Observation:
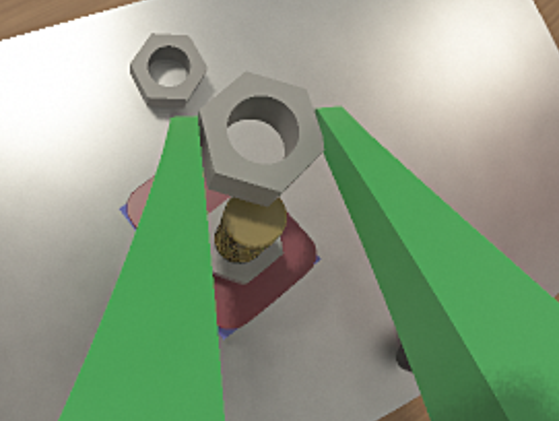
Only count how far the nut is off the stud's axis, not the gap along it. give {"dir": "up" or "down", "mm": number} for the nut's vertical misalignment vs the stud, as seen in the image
{"dir": "up", "mm": 15.6}
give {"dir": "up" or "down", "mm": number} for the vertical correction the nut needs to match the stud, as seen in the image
{"dir": "down", "mm": 15.6}
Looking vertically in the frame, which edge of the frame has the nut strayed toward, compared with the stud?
The top edge
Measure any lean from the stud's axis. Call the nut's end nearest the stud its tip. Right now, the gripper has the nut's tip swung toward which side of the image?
Left
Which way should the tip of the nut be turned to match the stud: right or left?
Right
